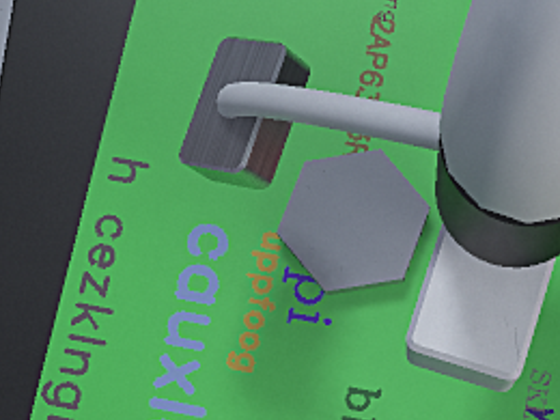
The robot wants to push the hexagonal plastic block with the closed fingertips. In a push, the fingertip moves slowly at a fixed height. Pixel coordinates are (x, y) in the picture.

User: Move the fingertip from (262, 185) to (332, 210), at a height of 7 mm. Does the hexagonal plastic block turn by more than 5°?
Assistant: No.

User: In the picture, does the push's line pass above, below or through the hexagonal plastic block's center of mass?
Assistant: Through it

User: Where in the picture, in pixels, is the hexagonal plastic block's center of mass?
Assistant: (353, 222)

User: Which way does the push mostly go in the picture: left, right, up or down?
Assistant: right
